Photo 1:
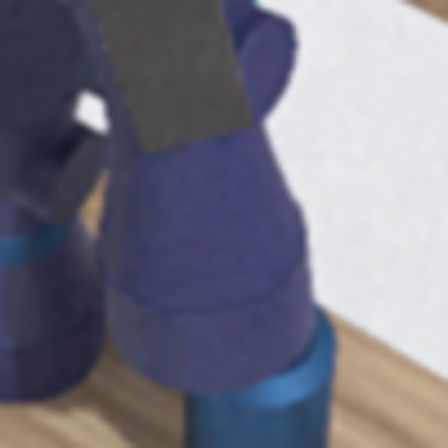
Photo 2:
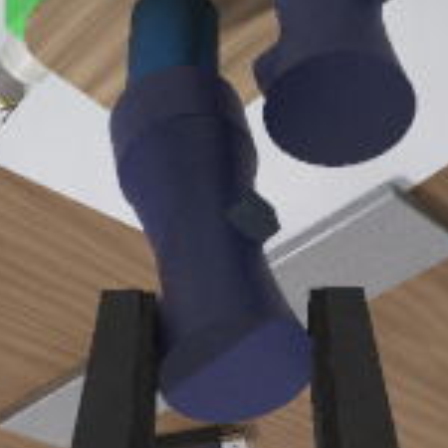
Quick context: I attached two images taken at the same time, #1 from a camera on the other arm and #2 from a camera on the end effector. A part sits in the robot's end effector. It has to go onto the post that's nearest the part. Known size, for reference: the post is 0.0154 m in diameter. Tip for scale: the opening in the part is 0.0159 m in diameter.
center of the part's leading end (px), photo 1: [212, 315]
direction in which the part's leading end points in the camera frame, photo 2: [-0.19, -0.71, 0.67]
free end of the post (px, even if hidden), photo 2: [171, 135]
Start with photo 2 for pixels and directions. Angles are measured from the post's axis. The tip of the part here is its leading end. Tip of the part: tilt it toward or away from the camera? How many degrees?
Toward, 5°
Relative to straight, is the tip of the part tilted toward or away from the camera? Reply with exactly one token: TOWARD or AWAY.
AWAY
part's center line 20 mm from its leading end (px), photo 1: [191, 174]
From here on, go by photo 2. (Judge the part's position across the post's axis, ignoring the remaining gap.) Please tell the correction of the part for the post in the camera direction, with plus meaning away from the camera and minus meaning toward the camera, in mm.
+4.9 mm
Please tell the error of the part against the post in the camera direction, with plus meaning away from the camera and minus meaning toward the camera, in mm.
-4.9 mm
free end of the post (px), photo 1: [261, 329]
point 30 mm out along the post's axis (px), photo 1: [270, 151]
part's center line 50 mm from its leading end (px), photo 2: [236, 365]
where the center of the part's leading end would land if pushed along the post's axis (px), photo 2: [176, 112]
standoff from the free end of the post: 2.1 mm
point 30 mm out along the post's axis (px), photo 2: [166, 281]
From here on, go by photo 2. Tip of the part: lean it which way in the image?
Right
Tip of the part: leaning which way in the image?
Left
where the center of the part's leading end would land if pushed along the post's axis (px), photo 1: [212, 327]
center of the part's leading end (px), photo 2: [176, 121]
